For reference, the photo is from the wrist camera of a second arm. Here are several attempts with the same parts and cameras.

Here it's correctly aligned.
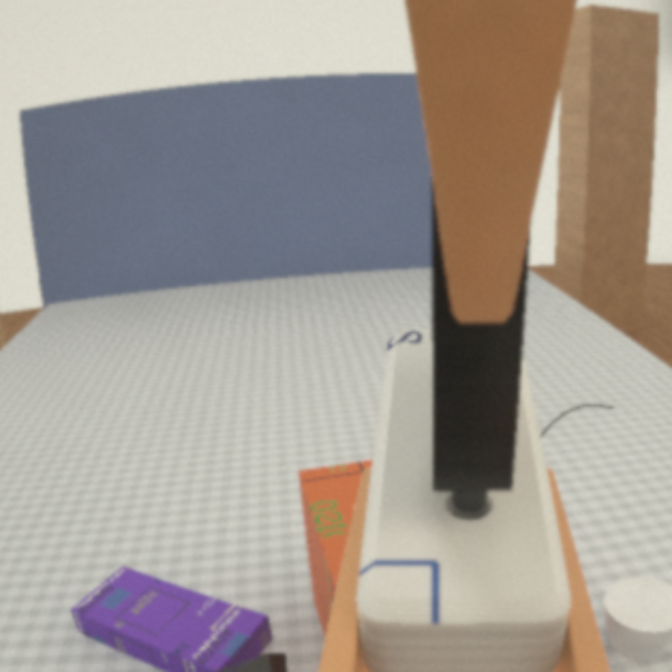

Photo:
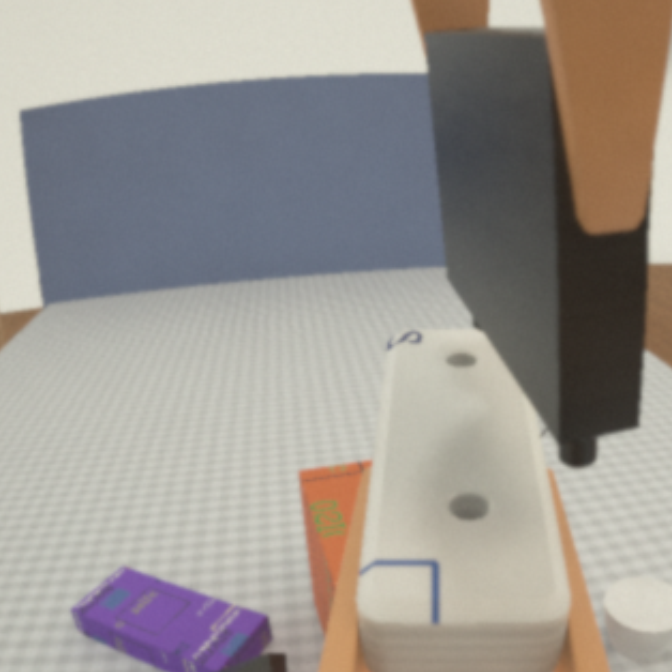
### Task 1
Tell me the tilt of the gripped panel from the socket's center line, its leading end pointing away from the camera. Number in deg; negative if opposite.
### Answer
-1.2
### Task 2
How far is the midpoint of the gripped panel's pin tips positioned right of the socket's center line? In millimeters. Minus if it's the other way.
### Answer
10
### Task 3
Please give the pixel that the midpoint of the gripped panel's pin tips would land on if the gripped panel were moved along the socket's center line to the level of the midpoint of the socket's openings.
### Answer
[520, 440]
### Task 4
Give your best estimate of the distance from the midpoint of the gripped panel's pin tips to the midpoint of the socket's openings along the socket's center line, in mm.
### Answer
12

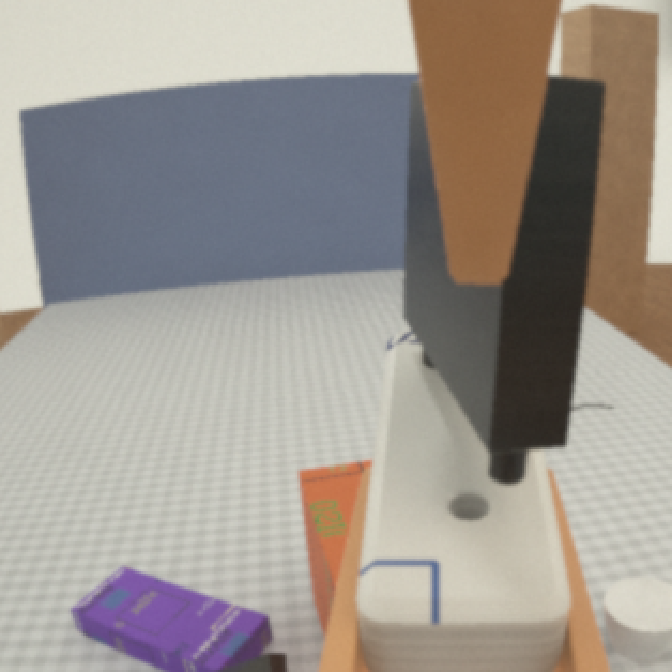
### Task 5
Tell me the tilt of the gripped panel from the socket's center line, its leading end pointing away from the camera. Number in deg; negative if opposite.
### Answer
-8.9
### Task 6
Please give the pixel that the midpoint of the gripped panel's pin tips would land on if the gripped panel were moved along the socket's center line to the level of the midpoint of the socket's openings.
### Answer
[464, 430]
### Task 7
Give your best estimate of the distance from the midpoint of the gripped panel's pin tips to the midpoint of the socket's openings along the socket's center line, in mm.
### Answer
4

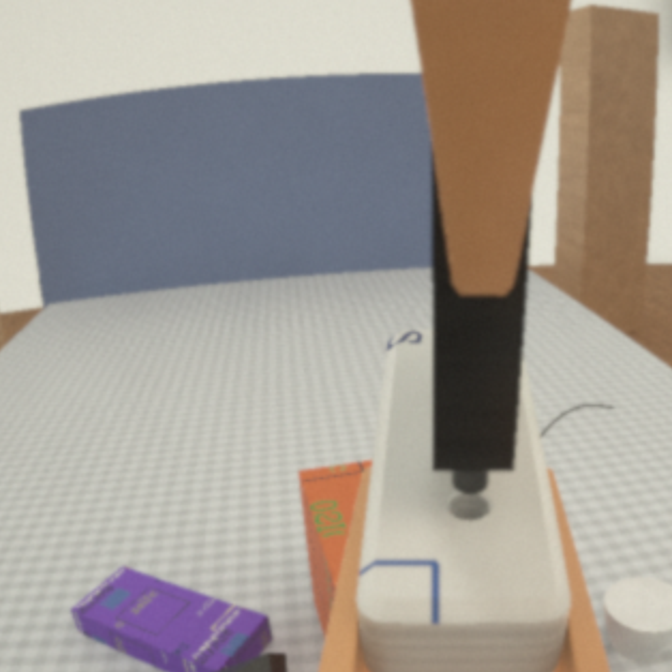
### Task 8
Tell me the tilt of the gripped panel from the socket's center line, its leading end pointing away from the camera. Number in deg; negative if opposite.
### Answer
0.0
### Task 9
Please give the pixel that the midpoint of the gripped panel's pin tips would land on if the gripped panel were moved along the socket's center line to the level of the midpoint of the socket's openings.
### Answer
[465, 420]
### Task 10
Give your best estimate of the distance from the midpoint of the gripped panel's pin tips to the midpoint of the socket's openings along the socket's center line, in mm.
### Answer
4

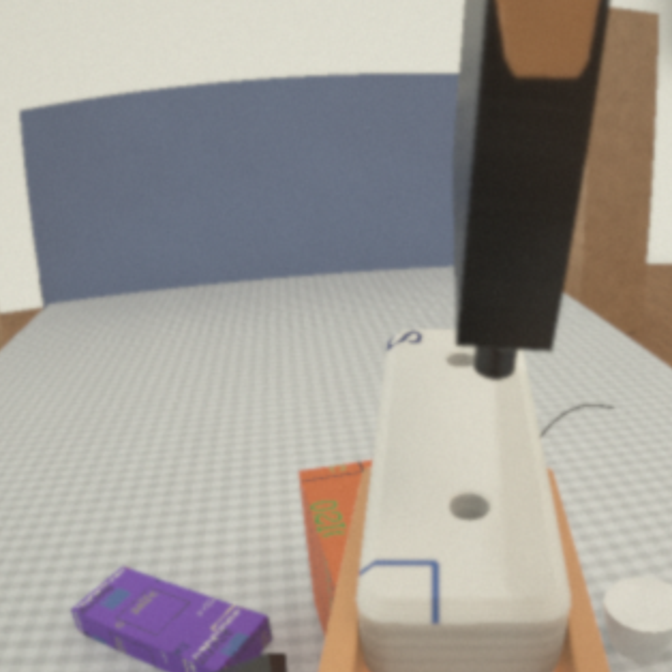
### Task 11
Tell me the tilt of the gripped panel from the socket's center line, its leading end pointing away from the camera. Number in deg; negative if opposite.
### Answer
6.6
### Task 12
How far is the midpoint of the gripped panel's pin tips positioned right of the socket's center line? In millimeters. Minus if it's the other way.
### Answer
3
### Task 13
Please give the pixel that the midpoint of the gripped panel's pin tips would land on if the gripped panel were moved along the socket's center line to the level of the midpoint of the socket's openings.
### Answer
[480, 434]
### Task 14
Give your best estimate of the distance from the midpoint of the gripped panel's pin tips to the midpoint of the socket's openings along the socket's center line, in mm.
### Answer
28

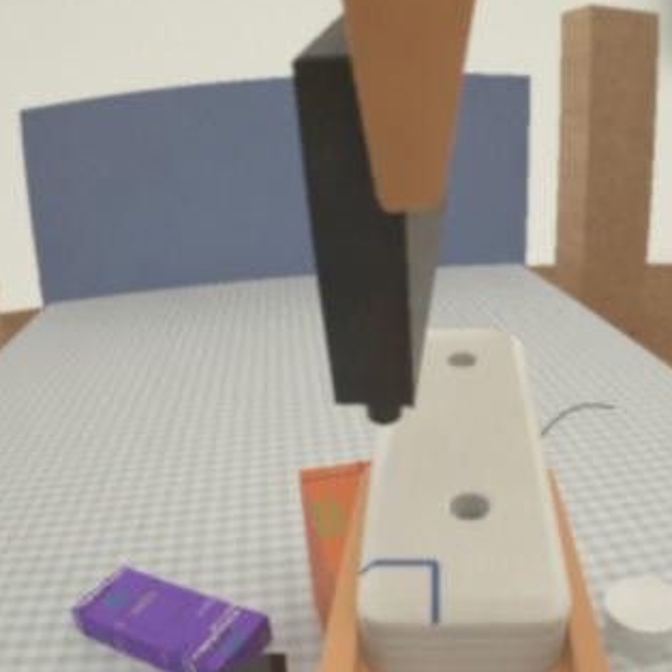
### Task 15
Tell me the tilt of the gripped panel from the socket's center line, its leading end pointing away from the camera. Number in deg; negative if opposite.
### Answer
9.5
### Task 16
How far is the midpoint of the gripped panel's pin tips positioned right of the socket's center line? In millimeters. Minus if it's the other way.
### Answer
-11
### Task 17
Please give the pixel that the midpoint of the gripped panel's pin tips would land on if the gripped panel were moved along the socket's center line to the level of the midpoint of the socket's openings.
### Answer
[405, 402]
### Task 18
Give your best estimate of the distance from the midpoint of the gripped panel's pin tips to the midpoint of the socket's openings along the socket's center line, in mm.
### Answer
15

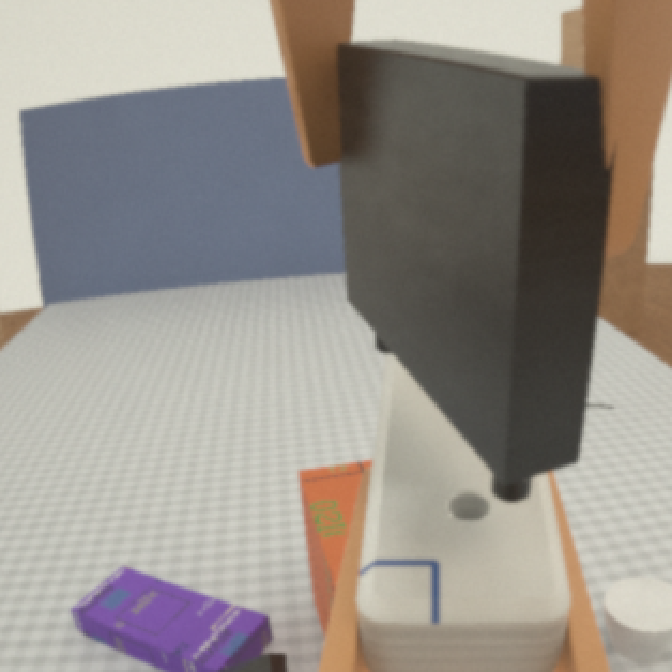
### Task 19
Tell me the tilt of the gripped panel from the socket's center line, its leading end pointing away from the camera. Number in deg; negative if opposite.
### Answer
0.0
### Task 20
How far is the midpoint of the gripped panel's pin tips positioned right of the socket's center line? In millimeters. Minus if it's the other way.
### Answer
-4
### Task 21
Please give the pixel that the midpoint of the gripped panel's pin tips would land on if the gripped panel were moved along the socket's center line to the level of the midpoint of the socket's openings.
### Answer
[441, 452]
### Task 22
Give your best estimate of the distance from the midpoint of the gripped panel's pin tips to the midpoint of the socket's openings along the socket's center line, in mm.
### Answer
8

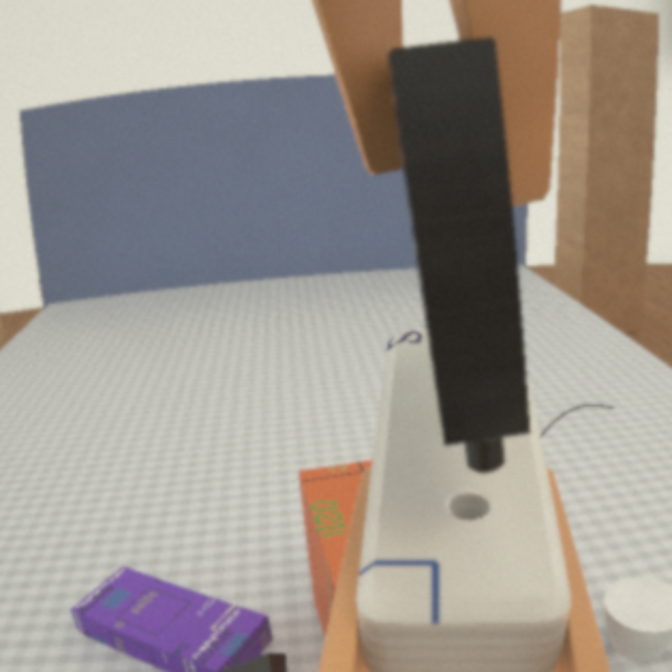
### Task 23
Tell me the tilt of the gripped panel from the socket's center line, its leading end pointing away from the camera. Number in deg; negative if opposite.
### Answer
-4.8
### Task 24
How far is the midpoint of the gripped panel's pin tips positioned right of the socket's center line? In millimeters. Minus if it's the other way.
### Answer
0
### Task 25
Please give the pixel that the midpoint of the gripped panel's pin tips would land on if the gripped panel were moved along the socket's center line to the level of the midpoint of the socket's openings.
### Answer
[467, 435]
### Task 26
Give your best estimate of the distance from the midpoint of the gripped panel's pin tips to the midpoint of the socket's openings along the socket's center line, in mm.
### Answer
9
